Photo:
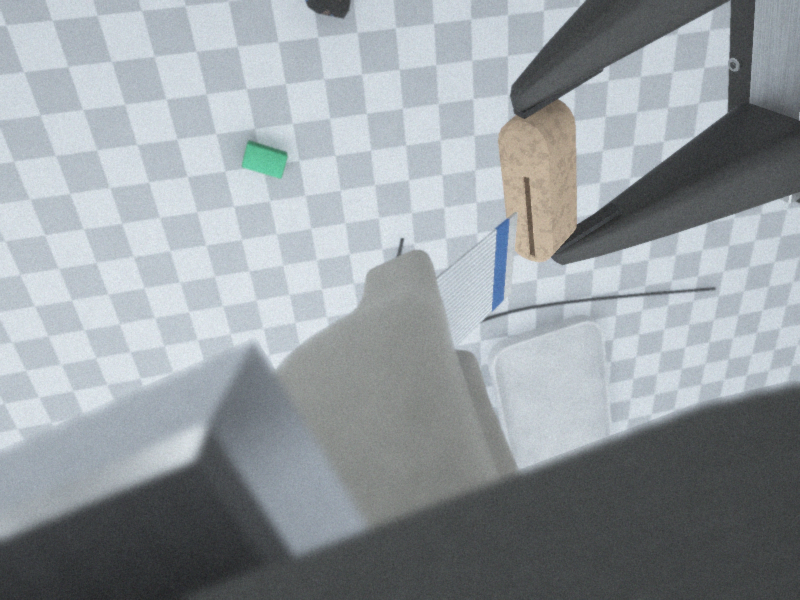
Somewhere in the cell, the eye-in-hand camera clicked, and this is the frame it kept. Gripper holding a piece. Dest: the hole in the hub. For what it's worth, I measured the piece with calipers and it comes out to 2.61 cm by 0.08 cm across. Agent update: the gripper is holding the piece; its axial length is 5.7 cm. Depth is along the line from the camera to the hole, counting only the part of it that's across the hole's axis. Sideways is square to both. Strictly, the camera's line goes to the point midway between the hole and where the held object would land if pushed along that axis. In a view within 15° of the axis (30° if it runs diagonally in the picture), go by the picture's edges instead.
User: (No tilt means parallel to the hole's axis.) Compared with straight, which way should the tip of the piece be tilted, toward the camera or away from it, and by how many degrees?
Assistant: Toward the camera, 8°
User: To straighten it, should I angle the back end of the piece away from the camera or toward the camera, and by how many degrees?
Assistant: Away from the camera, 8 degrees
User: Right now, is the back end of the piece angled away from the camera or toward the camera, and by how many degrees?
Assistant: Toward the camera, 8 degrees
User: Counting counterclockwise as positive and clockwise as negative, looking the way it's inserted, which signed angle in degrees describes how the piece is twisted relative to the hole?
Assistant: -5°
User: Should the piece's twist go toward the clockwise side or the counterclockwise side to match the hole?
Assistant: counterclockwise
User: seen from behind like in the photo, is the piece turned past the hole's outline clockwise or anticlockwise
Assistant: clockwise
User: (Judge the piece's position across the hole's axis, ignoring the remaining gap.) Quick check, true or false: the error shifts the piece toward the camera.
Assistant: True
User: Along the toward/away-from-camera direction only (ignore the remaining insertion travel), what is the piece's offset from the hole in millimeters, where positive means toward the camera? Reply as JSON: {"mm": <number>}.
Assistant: {"mm": 2}
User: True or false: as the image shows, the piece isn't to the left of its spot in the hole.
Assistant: True
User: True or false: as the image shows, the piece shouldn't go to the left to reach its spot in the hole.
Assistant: False
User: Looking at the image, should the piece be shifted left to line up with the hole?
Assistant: Yes
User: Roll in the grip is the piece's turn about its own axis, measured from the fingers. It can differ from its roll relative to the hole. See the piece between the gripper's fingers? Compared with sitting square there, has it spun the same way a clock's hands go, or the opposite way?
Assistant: It has spun the same way as a clock's hands, by 28°.
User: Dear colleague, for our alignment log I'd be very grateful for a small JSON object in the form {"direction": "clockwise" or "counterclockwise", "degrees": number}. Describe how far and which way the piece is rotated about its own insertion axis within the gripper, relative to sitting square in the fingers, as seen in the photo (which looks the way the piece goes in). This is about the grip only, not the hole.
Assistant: {"direction": "clockwise", "degrees": 28}
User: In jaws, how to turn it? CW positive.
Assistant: -28°
